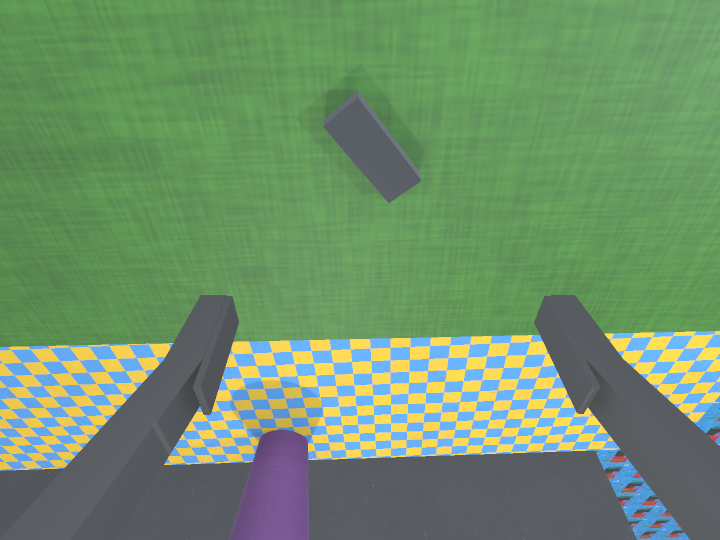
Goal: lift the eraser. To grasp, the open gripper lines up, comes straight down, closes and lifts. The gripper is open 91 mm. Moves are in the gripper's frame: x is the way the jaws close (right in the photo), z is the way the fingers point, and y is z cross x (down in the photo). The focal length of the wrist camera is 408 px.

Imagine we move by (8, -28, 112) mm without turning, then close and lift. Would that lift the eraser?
No

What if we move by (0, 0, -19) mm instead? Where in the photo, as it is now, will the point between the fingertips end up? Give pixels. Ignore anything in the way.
(392, 360)

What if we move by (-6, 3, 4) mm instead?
(366, 306)
